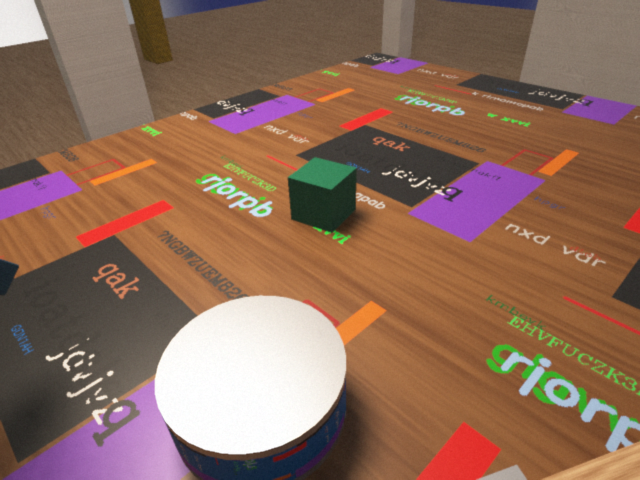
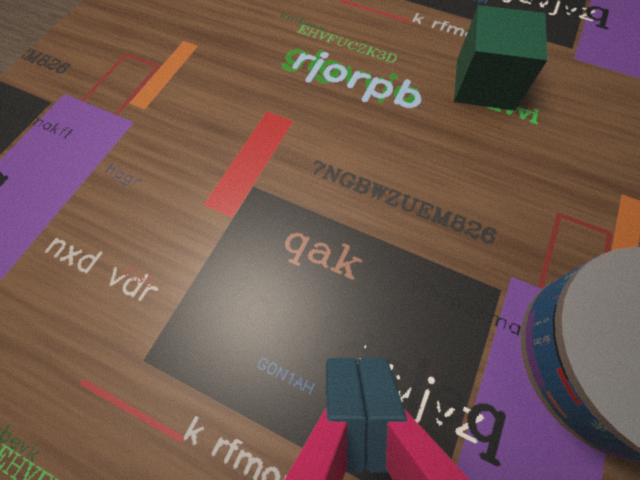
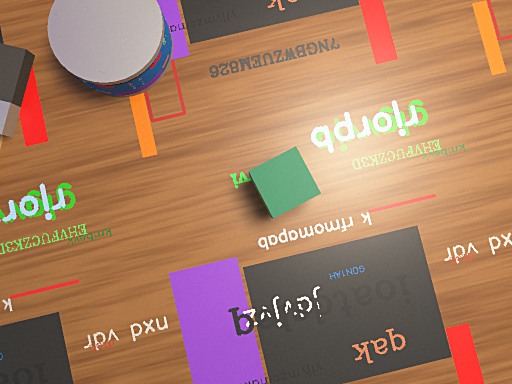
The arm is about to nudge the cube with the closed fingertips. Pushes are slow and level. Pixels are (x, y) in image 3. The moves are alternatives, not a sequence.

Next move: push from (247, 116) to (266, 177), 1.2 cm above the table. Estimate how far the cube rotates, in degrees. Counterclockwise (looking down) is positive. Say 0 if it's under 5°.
14

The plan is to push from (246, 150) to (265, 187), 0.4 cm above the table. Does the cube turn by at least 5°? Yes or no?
Yes

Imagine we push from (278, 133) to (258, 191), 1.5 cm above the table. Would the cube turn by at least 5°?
Yes.
